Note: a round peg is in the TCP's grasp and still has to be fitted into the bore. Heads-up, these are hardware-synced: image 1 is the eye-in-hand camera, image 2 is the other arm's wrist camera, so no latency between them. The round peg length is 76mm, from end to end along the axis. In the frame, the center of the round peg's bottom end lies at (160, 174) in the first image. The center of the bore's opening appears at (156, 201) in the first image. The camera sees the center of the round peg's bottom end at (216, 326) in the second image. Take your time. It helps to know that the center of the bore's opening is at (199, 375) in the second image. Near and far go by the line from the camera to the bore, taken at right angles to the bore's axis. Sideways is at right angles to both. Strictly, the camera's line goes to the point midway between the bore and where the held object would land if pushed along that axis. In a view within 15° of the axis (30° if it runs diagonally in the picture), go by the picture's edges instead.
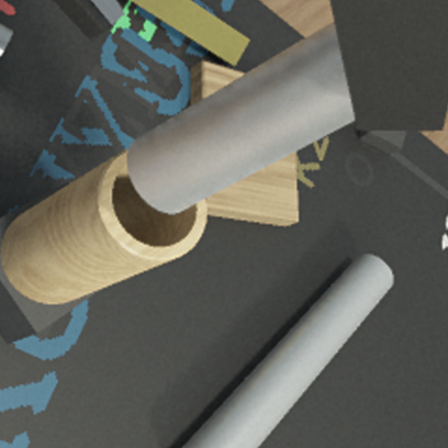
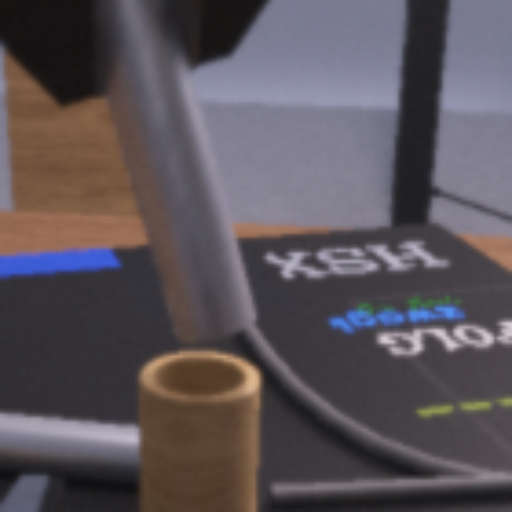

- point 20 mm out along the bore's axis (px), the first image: (225, 166)
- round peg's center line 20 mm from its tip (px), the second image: (180, 201)
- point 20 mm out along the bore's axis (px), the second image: (200, 256)
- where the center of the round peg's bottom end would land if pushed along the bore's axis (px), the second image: (215, 387)
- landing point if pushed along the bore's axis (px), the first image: (127, 192)
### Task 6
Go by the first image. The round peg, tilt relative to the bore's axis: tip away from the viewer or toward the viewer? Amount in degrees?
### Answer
16.2° toward
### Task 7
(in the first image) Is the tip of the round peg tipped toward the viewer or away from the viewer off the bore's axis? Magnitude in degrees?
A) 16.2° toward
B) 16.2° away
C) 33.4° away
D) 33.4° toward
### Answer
A
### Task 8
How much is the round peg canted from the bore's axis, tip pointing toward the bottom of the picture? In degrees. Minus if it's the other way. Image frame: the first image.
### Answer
0.7
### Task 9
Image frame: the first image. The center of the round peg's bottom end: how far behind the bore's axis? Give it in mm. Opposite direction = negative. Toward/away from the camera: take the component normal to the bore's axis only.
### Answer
-4
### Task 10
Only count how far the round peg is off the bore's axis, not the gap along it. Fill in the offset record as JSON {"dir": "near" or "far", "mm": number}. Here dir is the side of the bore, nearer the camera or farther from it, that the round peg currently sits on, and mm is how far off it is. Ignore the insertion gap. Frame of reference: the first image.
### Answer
{"dir": "near", "mm": 4}
